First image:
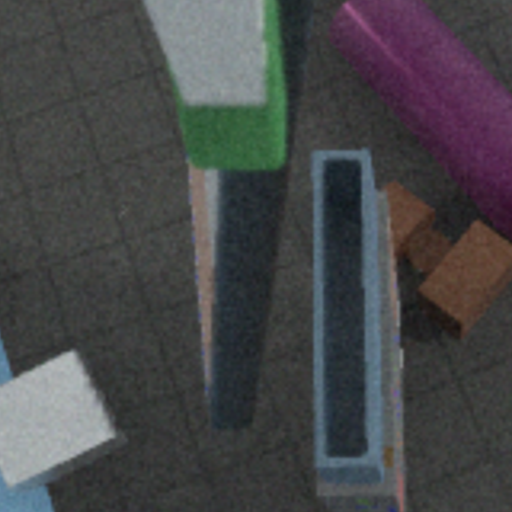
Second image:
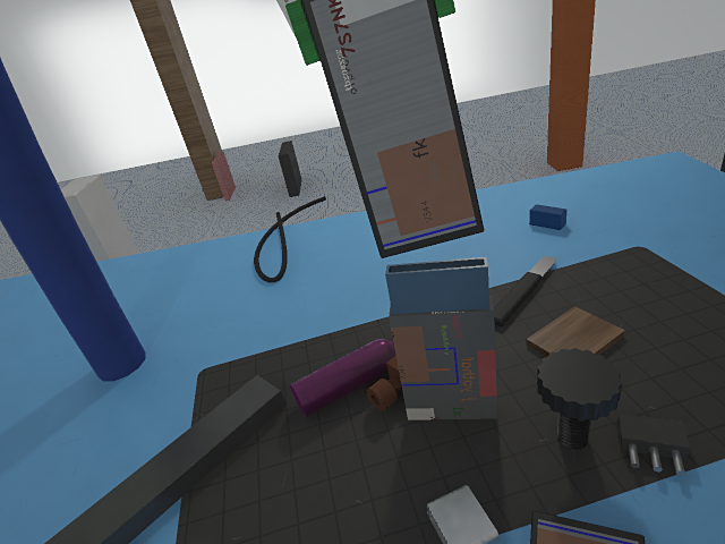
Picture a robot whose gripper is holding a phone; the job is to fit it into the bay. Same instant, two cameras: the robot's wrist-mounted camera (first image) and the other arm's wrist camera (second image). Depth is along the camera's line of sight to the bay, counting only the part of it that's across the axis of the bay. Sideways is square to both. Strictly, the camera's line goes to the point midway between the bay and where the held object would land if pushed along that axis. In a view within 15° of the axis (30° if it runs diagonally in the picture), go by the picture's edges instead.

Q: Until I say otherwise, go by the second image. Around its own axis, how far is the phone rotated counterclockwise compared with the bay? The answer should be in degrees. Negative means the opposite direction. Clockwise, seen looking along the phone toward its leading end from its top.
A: 6
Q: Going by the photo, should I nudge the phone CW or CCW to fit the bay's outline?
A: Nudge it 6° CW.
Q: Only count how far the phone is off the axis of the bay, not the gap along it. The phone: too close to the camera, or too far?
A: Too close
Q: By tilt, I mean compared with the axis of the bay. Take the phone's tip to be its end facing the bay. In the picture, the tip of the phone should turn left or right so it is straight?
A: left
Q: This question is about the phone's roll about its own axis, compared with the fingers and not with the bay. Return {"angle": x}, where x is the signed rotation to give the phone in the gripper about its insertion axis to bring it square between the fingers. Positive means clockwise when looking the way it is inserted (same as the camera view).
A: {"angle": 6}
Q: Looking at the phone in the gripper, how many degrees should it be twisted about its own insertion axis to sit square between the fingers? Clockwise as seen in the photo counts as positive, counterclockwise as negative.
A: 6°
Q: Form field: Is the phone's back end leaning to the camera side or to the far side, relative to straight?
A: The back end leans 10° to the far side.
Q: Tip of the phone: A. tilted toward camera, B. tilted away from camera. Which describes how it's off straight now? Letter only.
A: A
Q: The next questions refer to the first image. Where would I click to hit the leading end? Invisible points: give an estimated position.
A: (216, 269)
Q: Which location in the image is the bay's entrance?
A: (343, 303)
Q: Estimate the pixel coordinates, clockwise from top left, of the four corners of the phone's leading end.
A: (189, 128), (219, 126), (248, 425), (214, 427)
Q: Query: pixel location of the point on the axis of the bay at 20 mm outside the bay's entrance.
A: (335, 276)
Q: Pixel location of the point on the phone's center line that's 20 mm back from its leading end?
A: (218, 219)
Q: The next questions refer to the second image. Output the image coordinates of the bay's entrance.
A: (435, 265)
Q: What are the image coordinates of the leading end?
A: (431, 243)
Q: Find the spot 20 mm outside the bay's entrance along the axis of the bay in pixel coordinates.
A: (432, 237)
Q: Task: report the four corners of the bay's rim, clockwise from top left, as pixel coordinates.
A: (389, 266), (483, 258), (484, 265), (388, 272)
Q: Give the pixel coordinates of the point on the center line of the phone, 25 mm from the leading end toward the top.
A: (420, 201)
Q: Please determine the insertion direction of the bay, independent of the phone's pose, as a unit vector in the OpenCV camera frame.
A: [0.18, 0.83, 0.52]
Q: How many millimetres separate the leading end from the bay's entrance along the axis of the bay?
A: 27.1 mm
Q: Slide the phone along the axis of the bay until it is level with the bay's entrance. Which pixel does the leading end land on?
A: (435, 283)
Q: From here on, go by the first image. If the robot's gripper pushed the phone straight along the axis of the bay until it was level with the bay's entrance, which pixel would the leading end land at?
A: (238, 307)
